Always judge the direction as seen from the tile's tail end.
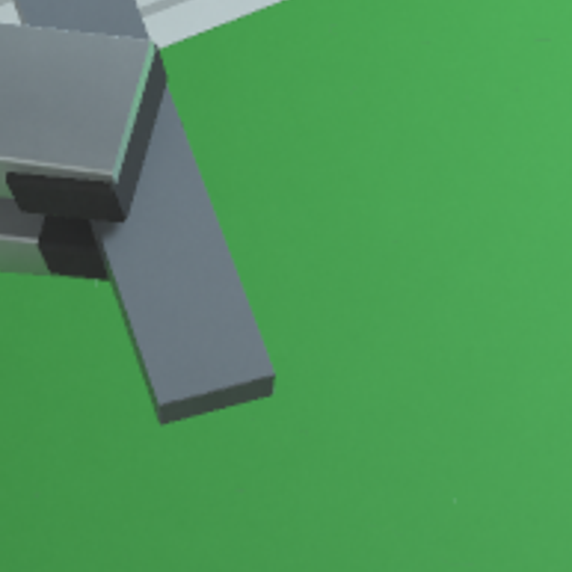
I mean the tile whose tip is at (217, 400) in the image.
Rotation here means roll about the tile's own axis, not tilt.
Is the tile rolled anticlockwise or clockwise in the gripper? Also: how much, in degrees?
Anticlockwise, 12 deg
